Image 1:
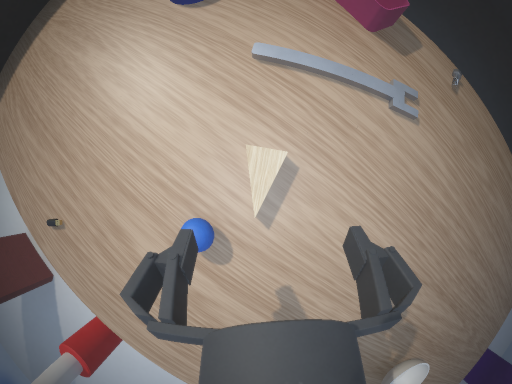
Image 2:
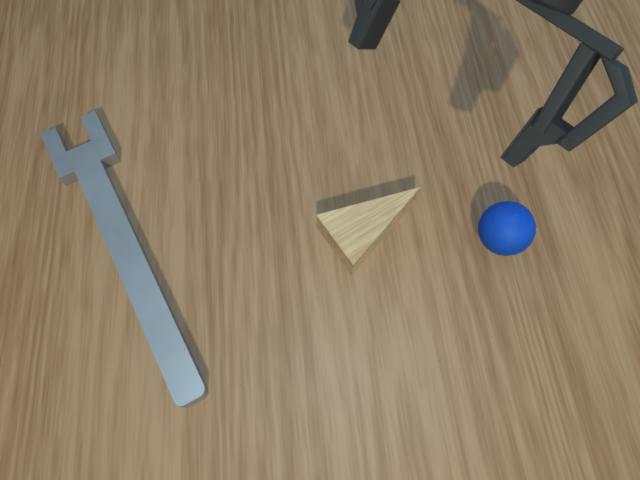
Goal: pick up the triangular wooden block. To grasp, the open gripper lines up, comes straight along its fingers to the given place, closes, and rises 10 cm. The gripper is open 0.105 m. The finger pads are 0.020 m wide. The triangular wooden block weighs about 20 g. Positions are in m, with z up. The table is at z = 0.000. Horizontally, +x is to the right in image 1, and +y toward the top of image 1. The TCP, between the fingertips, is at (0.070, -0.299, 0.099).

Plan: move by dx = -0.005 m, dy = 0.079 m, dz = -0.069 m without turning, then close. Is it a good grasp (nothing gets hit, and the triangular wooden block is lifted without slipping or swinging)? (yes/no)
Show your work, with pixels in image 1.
Open fingertips: (210, 146) and (314, 145)
Their height above the table: 0.030 m
Way in: clear.
Between the pads: nothing. They close 0.005 m short of it.
Answer: no
